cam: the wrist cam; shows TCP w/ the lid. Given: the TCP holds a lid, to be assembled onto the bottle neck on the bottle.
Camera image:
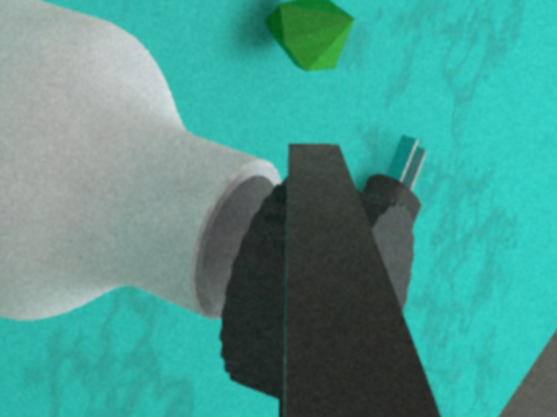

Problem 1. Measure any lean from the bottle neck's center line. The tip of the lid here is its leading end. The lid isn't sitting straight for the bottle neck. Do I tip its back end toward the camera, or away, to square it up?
Toward
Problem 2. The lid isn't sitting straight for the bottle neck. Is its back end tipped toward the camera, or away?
Away
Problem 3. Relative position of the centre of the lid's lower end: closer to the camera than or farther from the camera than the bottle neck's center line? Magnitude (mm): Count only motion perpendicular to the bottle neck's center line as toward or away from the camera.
3.5 mm closer
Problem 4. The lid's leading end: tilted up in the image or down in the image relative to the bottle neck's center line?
down
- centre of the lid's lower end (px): [272, 277]
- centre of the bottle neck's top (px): [241, 240]
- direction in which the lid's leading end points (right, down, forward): [-0.87, -0.21, 0.45]
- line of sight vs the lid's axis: 69°
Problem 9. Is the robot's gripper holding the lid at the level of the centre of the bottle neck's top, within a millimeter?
no
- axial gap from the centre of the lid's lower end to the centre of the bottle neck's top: 8.7 mm
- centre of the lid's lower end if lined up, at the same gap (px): [289, 259]
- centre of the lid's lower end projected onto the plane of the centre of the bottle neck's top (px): [223, 257]
